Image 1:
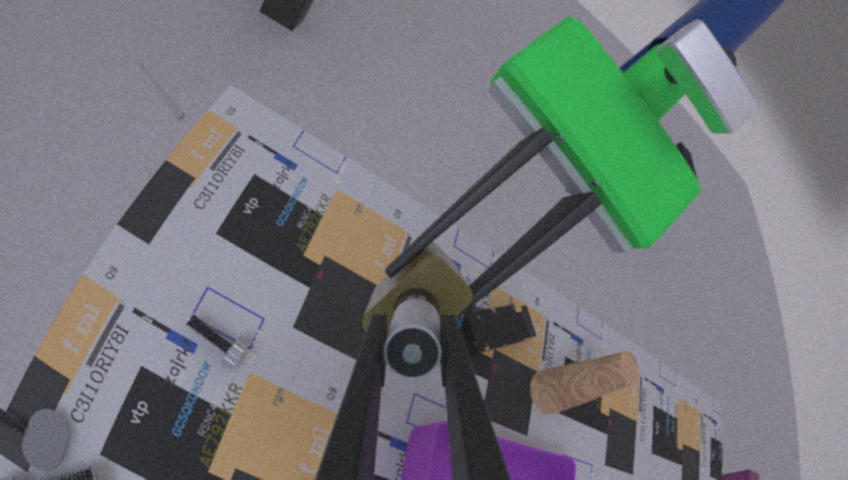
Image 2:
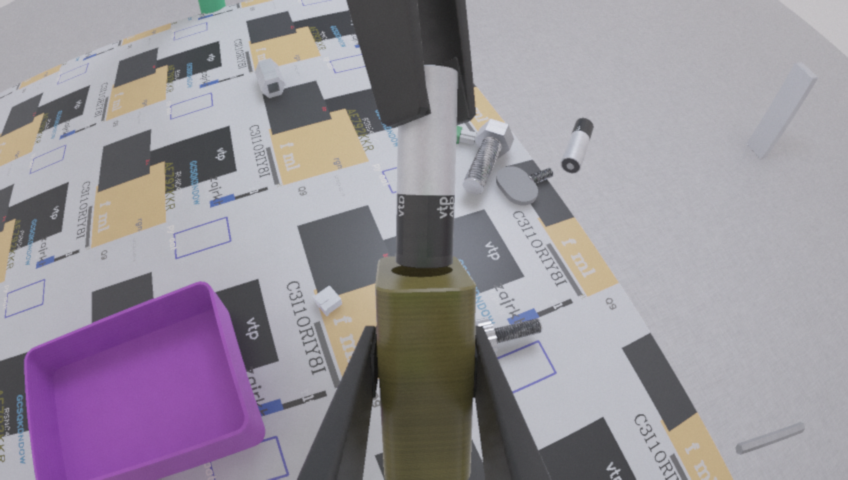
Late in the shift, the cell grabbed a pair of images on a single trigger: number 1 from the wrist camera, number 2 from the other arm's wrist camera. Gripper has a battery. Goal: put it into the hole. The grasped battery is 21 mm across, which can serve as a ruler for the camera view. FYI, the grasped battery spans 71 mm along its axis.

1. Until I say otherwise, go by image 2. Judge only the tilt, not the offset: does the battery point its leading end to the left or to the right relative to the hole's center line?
Left
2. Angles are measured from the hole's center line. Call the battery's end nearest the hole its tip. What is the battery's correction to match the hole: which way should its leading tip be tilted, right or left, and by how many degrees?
Right, 2 degrees
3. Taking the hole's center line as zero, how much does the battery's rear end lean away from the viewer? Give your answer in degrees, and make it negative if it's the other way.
1
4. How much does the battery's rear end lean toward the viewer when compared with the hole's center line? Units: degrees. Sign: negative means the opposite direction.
-1
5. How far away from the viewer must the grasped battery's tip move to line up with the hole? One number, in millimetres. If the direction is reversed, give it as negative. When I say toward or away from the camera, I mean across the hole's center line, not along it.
1.1
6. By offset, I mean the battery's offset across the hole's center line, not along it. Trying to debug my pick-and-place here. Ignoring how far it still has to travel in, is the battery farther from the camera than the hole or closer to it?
Closer
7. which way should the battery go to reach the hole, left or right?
left
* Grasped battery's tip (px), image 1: [417, 308]
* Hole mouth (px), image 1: [416, 309]
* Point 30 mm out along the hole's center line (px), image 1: [417, 325]
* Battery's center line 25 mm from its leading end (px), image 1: [416, 321]
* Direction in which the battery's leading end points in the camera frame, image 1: [0.01, -0.09, 1.00]
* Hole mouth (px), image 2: [422, 269]
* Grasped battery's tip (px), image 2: [424, 262]
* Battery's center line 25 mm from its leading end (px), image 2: [425, 194]
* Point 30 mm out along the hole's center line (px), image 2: [421, 188]
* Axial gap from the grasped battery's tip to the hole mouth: 2.9 mm
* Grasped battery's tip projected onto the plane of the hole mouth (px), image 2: [424, 270]
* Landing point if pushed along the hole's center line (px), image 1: [417, 306]
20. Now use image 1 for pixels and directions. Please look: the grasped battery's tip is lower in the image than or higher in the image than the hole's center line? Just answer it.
Higher
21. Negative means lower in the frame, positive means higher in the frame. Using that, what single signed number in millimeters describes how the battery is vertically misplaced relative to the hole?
+1.4 mm
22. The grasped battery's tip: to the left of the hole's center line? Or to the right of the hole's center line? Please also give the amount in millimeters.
0.3 mm right
